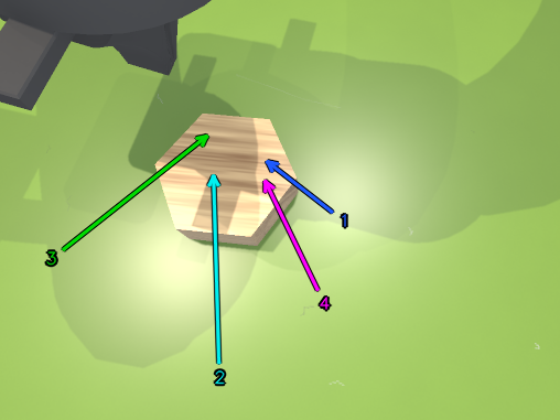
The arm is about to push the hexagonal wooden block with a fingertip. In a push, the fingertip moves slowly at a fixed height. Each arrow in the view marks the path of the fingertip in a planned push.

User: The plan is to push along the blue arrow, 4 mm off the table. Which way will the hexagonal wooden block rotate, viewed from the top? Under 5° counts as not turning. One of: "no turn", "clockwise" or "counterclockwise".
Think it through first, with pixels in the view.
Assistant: The push goes from (331, 211) to (267, 161).
In the view, it goes mostly left.
The center of mass is at (229, 178). Projected to the push's height, it's at (231, 182).
The push's line passes above the center of mass.
Pushing left, above the center of mass, turns it counterclockwise.
Answer: counterclockwise
